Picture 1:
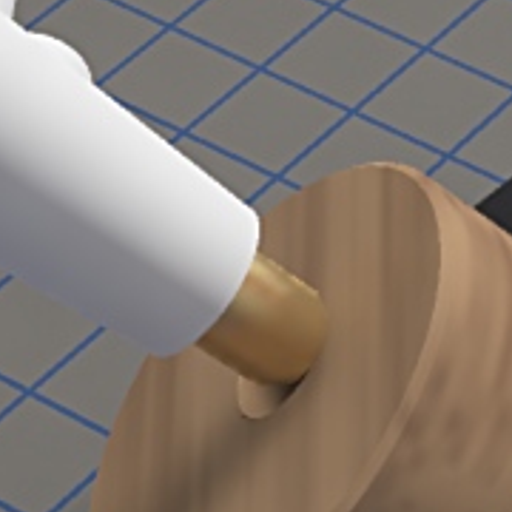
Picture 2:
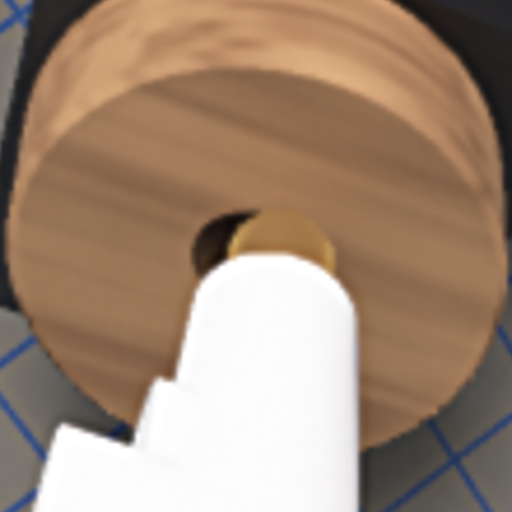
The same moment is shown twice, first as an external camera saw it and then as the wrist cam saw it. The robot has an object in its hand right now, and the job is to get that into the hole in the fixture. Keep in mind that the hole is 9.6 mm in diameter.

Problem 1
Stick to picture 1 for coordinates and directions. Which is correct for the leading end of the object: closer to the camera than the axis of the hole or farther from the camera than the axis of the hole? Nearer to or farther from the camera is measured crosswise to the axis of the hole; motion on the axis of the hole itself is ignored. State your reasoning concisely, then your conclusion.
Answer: Picture 1: tip at [300, 348], hole at [278, 362]
Picture 2: tip at [284, 242], hole at [250, 261]
Let g be the gap along the axis, d the offset away from picture 1's camera, and s the offset downward in picture 1
s ≈ -1.8 mm
In picture 1 it looks -0.8 mm out along the axis: 0.89 g + 0.45 d = -0.8
In picture 2 it looks 2.6 mm across the axis (right is positive): -0.93 d + 0.37 s = 2.6
Solving: g = 0.9 mm, d = -3.5 mm
=> Closer
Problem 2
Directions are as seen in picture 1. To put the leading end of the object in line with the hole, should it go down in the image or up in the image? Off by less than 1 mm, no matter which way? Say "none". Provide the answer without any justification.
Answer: Down
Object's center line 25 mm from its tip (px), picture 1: [33, 169]
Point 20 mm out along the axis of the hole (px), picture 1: [69, 228]
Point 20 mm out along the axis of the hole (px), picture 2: [239, 435]
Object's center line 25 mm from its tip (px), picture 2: [259, 464]
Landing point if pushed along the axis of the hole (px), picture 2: [284, 235]
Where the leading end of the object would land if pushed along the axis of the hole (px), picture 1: [309, 354]
